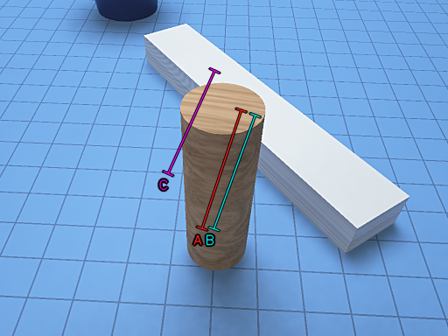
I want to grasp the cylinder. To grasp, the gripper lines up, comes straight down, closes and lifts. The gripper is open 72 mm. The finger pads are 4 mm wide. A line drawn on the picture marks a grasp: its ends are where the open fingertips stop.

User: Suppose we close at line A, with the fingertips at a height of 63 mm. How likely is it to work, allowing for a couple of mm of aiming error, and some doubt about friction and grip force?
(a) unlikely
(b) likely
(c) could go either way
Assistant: b
